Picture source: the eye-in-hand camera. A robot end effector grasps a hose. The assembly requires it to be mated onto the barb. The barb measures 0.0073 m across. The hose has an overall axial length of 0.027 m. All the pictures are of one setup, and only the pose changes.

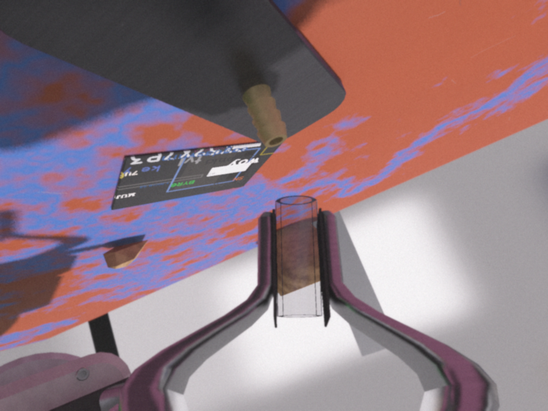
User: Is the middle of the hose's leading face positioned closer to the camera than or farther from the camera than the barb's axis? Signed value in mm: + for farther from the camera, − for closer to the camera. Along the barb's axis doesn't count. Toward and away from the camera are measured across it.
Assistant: +5.3
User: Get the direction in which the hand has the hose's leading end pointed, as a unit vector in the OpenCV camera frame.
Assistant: [-0.02, -0.97, 0.22]

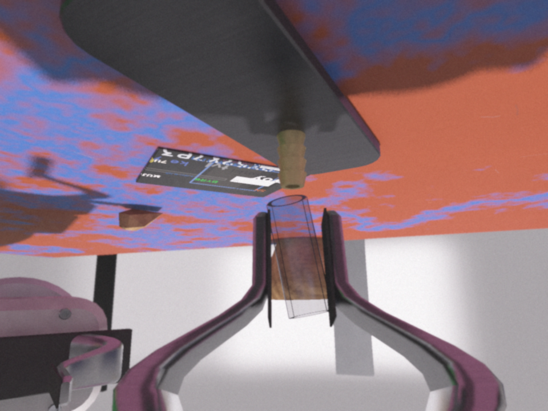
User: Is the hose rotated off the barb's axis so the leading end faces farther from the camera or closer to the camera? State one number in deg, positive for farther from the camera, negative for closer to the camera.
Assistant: 0
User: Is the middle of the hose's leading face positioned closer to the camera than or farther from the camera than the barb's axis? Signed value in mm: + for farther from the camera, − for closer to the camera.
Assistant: -0.9
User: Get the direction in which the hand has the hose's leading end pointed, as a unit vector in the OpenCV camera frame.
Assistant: [-0.19, -0.95, 0.23]

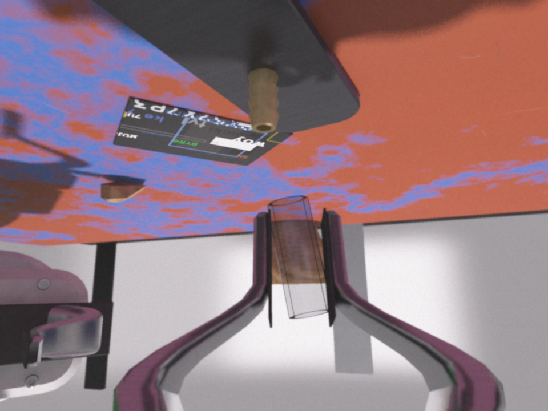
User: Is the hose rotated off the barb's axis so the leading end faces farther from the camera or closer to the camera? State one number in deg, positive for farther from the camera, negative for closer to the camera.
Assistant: -2
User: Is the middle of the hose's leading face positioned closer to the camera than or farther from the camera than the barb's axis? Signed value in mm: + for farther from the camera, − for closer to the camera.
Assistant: +5.8
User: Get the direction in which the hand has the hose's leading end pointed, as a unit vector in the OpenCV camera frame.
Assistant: [-0.19, -0.96, 0.18]

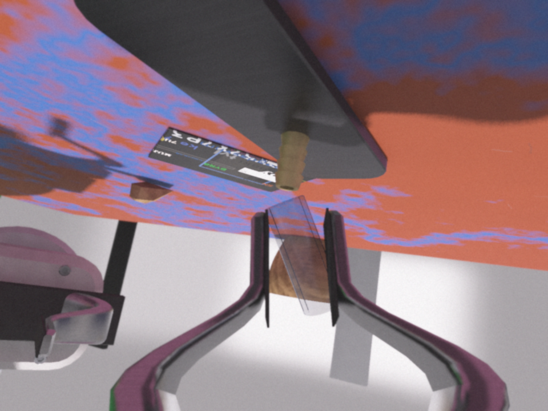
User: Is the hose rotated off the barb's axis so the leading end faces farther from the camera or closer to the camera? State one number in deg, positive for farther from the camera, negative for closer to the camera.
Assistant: -15
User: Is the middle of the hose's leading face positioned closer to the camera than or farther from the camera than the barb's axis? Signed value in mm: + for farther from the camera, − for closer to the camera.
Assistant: -2.2
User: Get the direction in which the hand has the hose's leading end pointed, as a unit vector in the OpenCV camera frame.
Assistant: [-0.36, -0.93, -0.04]

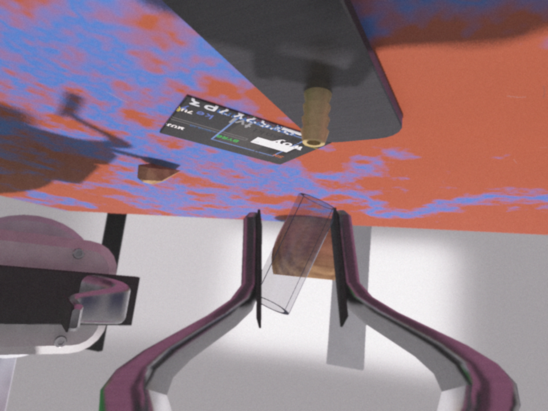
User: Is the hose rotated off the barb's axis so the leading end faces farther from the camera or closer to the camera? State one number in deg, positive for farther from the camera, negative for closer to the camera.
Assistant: -5
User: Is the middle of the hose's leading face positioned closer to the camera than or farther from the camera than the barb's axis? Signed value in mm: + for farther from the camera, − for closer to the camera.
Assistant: -2.2
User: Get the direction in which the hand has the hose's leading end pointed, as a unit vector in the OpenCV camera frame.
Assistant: [0.43, -0.90, 0.07]

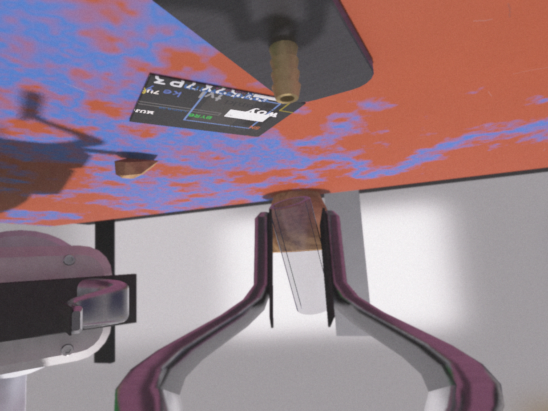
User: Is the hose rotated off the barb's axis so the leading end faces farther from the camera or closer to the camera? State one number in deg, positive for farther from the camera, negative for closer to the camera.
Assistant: -20
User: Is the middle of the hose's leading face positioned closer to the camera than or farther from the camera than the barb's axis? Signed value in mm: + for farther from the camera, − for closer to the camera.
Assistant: +0.1
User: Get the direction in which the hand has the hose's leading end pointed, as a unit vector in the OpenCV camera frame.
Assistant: [-0.26, -0.95, -0.19]

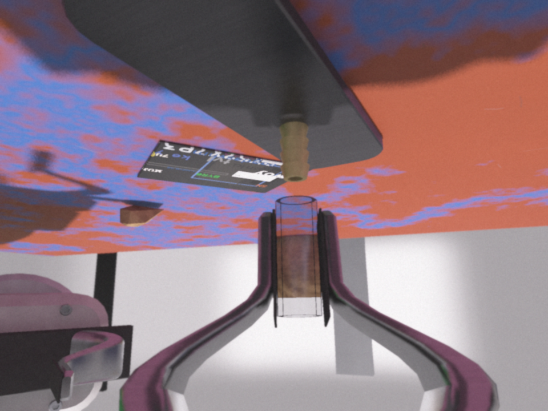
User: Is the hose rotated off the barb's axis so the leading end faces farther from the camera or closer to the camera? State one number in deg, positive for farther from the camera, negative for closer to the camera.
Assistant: 0
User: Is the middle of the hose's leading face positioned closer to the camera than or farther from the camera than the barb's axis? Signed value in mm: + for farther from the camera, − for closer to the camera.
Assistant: 0.0
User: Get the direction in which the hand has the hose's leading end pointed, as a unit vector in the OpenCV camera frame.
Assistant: [-0.02, -0.97, 0.22]

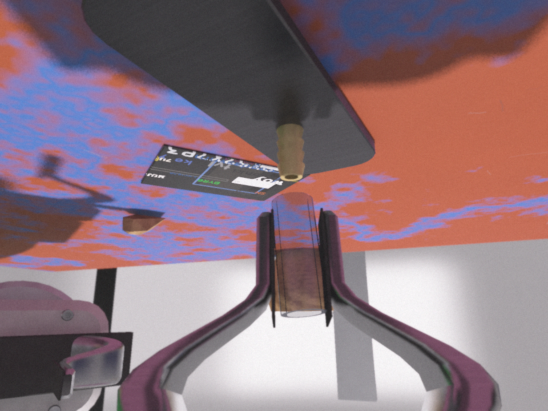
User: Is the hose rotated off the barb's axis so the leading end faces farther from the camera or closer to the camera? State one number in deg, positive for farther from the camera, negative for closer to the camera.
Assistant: +9
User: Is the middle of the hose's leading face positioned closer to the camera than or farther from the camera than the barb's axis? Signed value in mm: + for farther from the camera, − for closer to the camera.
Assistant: -3.8
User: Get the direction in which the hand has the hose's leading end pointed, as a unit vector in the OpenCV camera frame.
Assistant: [-0.08, -0.90, 0.43]
